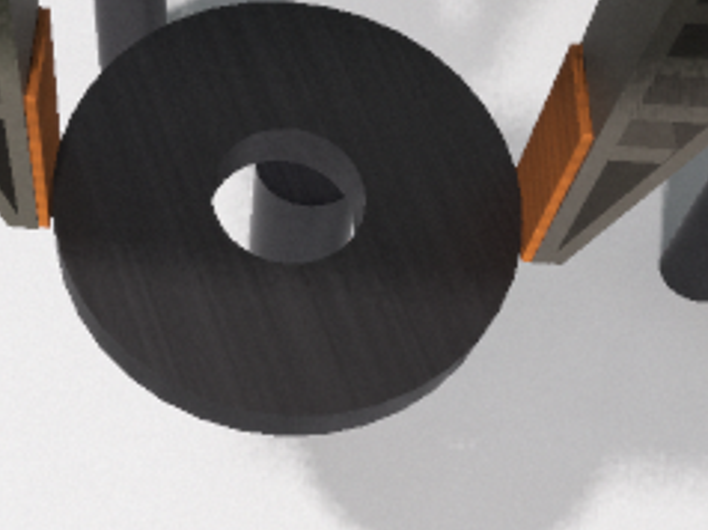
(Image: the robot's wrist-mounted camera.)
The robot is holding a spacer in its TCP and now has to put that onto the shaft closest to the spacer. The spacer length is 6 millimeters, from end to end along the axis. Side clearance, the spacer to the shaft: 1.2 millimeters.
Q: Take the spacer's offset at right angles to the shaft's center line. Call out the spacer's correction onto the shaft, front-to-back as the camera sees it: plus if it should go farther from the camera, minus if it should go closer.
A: +18.2 mm
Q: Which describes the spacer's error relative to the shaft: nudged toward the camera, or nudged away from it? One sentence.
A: It's nudged toward the camera.
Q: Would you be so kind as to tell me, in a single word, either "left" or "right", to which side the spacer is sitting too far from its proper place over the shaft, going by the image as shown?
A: left
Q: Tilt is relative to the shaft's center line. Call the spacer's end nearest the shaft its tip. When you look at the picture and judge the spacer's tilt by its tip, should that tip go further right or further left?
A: The tip should go further right.
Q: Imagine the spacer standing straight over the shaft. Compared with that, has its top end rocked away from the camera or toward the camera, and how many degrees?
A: Toward the camera, 7 degrees.
